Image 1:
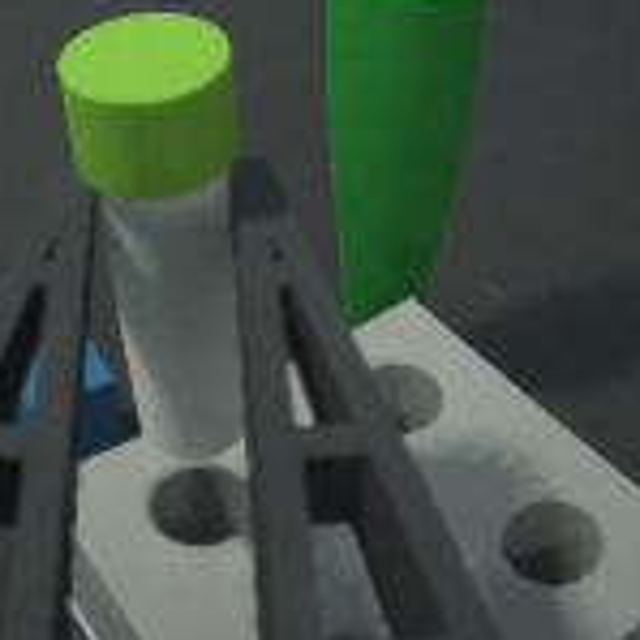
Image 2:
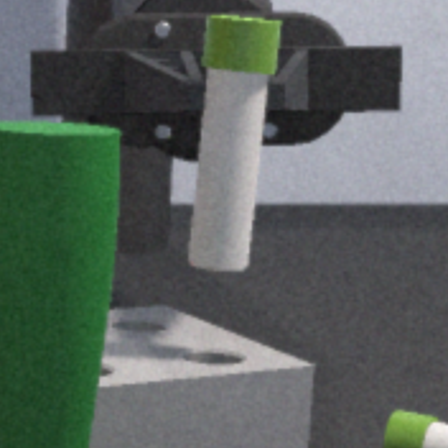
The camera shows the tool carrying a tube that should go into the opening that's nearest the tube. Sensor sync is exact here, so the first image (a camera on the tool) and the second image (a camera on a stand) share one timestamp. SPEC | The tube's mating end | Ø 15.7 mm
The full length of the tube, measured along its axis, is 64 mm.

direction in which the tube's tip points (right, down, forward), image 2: [-0.10, 0.97, 0.23]
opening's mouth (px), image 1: (201, 501)
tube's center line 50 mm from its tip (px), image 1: (157, 156)
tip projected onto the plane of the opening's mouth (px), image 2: (212, 355)
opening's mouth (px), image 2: (212, 356)
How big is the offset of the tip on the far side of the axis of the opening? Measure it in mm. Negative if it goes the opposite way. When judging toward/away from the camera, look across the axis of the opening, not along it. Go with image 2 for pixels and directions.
+1.0
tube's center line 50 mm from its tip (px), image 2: (238, 74)
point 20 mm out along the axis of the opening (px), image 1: (196, 433)
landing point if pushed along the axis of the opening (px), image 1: (202, 506)
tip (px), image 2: (217, 265)
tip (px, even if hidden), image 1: (196, 422)
